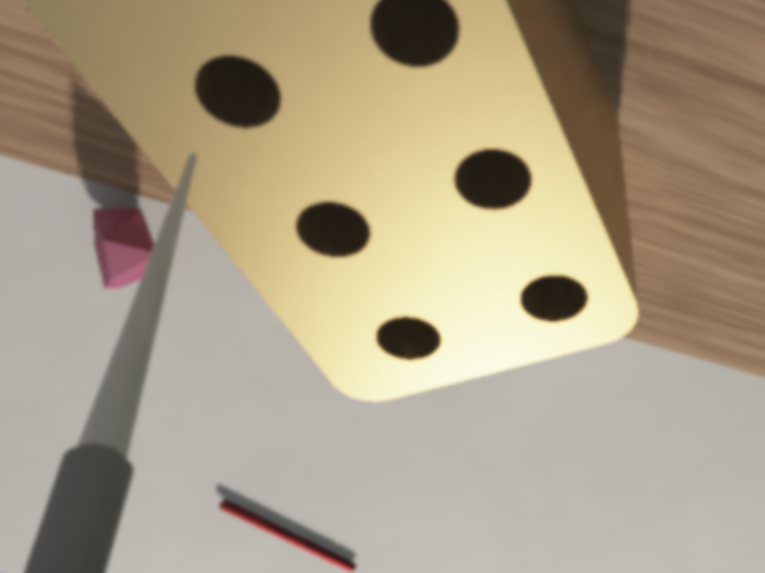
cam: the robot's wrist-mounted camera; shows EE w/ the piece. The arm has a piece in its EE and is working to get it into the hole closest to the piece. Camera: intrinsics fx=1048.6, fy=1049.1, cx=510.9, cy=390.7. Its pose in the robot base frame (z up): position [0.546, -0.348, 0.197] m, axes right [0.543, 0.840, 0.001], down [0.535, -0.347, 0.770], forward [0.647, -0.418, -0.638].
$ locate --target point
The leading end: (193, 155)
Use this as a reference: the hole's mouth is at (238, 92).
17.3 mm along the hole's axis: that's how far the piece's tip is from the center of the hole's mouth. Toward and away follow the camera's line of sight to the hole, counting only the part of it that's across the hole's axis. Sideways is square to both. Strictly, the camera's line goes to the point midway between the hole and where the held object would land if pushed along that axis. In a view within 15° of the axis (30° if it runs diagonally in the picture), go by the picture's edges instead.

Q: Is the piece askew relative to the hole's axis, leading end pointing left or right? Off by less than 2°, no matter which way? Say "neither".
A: neither
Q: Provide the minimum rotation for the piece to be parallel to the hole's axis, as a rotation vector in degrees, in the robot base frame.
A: [0, 0, 0]
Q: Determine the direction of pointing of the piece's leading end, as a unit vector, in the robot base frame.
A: [0.00, 0.00, -1.00]
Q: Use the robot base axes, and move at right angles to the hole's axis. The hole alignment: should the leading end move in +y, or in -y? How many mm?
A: +y, 2 mm
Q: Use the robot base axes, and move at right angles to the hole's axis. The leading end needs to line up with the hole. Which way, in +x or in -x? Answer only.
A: +x
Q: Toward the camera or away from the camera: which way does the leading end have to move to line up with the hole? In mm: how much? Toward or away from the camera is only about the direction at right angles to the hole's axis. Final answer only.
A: 0 mm
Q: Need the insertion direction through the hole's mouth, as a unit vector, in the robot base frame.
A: [0.00, 0.00, -1.00]
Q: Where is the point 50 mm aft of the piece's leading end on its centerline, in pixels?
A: (106, 440)
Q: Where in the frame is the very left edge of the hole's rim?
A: (195, 77)
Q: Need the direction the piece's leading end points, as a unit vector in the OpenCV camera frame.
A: [0.00, -0.77, 0.64]
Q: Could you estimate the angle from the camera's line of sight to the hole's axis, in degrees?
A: 37°
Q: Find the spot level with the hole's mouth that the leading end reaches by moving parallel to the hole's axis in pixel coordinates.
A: (215, 83)
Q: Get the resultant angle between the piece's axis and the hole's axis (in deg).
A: 0°
